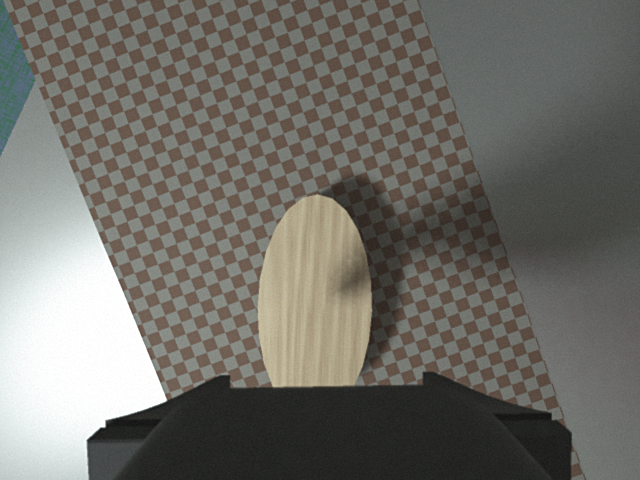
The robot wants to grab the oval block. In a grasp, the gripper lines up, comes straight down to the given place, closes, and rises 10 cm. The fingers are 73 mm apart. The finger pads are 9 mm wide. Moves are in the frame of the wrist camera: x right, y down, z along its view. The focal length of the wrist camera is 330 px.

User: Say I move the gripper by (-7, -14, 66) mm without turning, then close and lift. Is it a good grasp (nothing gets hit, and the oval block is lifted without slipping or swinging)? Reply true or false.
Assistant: true

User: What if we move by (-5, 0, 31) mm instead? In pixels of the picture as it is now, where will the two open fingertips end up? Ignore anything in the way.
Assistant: (237, 356) and (390, 353)

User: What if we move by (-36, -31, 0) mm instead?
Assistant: (136, 305) and (328, 301)

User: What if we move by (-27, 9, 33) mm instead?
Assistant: (193, 374) and (345, 371)
